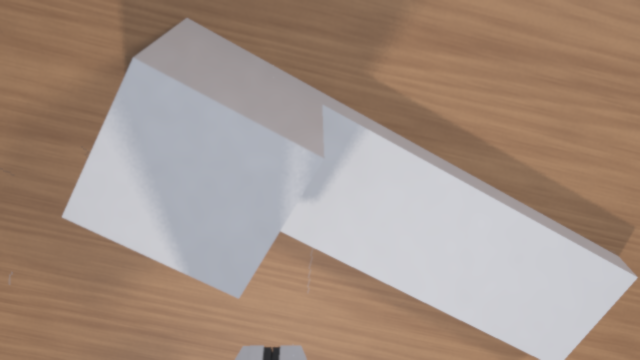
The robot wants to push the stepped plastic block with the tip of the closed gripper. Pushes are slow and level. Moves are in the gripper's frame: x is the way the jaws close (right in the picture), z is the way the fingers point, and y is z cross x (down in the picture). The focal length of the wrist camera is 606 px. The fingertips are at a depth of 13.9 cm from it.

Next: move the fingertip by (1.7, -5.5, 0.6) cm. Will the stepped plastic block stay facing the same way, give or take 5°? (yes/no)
yes
